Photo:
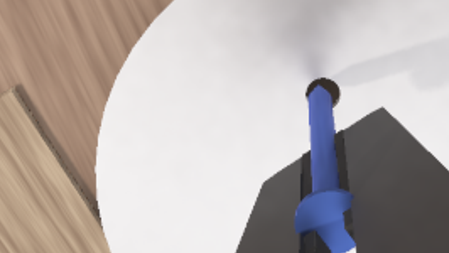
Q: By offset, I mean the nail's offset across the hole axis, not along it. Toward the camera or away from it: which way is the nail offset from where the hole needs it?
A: Toward
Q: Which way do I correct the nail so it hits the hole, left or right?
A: right
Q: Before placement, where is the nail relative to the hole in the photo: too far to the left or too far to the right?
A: It's too far to the left.
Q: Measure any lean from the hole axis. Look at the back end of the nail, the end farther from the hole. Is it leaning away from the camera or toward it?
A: Away
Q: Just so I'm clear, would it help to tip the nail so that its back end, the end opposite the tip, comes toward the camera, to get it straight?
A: Yes
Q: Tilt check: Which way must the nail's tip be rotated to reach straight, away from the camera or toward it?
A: The tip must be rotated 2° away from the camera.
